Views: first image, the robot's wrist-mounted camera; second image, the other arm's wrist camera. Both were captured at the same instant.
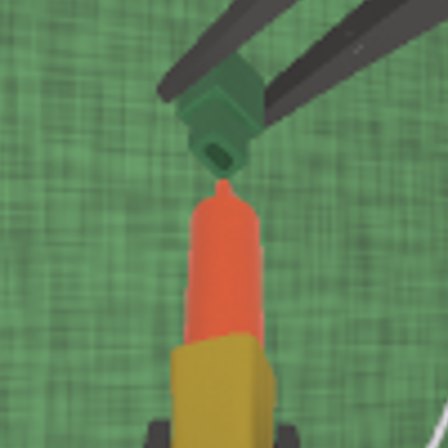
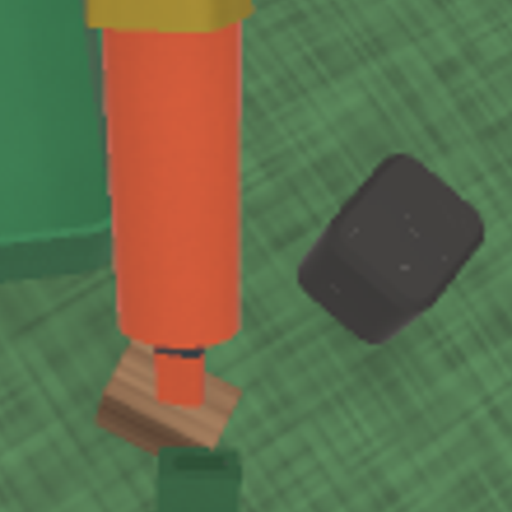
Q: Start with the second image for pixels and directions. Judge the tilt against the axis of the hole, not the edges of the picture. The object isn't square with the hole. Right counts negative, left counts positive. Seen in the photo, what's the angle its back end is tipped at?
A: 2°

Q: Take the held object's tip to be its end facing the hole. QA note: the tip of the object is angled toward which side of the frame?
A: Right

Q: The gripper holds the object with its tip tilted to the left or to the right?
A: The tip is tilted to the right.

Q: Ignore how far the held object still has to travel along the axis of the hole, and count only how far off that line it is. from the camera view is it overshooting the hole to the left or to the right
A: to the left
